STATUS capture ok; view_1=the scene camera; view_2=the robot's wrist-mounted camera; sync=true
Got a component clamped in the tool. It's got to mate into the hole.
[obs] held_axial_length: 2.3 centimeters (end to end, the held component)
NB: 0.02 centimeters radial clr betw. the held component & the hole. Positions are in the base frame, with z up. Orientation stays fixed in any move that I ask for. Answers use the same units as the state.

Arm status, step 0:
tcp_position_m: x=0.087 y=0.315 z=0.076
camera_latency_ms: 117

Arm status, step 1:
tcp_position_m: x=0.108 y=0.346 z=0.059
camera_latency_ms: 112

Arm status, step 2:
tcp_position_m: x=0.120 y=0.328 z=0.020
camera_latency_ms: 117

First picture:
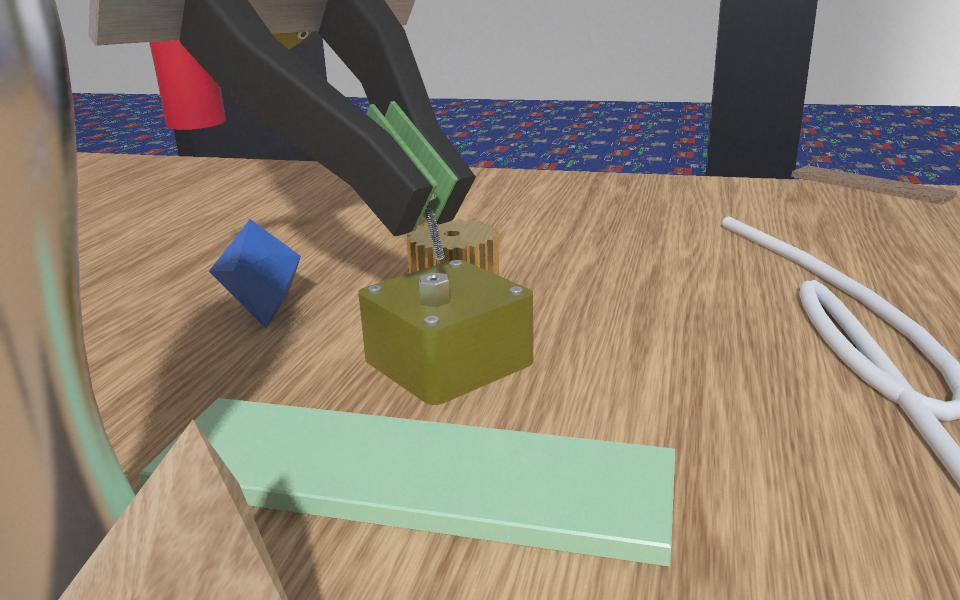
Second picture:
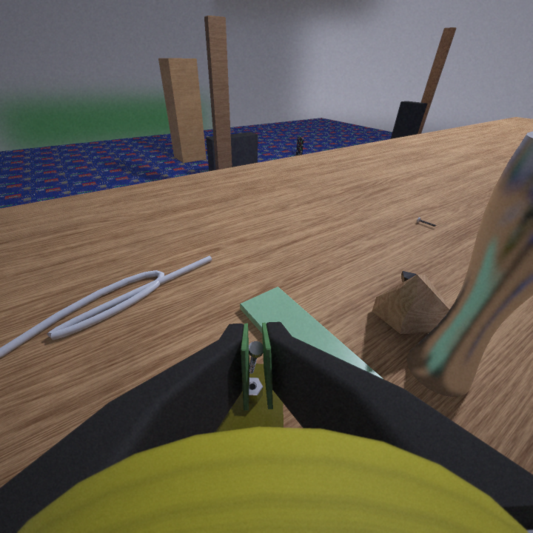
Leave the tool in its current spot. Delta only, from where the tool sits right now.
x=0.000 y=0.000 z=0.000

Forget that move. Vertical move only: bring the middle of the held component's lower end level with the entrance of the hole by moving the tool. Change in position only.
x=0.000 y=0.000 z=-0.008

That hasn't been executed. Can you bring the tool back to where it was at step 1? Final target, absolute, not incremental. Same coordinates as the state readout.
x=0.108 y=0.346 z=0.059
